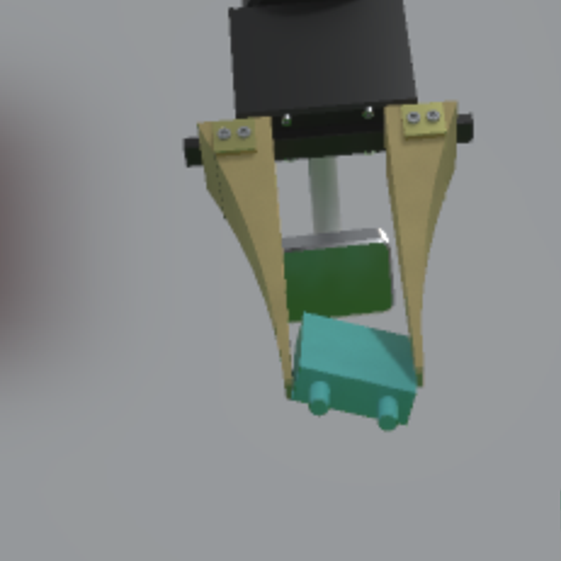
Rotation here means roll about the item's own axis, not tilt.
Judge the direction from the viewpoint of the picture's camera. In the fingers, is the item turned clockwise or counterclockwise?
clockwise

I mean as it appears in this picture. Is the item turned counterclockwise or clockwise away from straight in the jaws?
clockwise

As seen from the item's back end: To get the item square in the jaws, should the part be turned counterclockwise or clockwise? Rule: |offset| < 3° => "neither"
clockwise
